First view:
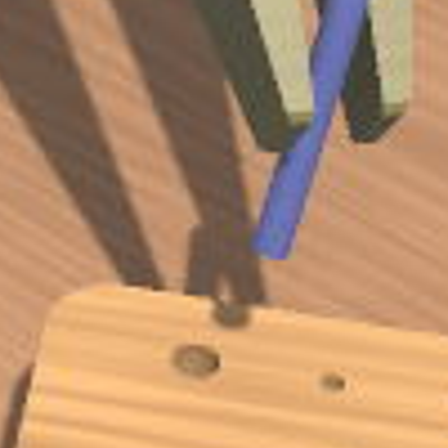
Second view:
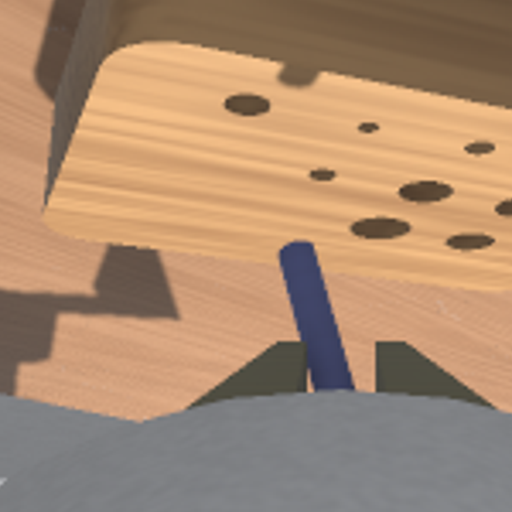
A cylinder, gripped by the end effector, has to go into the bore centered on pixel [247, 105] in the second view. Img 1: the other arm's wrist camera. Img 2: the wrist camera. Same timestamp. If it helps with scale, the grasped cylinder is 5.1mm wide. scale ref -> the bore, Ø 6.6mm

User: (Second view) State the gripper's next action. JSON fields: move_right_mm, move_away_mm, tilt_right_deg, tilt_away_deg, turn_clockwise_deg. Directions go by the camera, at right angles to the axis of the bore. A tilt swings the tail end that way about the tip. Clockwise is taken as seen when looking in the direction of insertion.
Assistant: {"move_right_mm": -7.2, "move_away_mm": -1.8, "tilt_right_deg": -13, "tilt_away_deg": 16, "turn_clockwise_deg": 0}
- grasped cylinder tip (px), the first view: (269, 250)
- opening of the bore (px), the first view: (195, 361)
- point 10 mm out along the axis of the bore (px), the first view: (203, 306)
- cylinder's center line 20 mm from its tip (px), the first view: (313, 110)
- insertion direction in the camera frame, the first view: [-0.03, 0.76, 0.65]
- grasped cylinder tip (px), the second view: (296, 251)
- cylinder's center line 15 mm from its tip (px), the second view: (322, 345)
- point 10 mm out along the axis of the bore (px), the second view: (245, 170)
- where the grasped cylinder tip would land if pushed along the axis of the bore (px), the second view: (298, 113)
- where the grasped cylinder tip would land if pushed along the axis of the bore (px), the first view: (250, 367)
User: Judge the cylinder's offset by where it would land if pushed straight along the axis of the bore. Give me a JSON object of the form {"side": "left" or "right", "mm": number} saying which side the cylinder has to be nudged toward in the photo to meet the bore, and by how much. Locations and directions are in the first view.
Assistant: {"side": "left", "mm": 7}
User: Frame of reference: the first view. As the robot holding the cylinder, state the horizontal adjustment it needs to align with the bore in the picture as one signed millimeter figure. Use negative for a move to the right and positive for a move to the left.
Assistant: +7 mm
